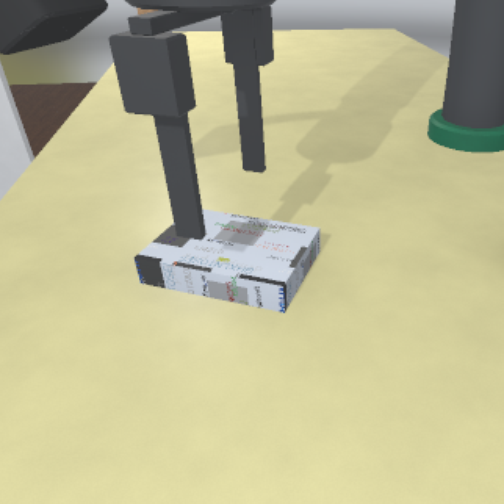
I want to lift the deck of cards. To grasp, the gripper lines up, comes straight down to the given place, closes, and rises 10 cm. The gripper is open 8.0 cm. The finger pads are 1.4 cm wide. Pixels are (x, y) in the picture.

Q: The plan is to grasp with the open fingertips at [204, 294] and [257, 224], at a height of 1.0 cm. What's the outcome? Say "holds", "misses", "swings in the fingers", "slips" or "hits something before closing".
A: holds
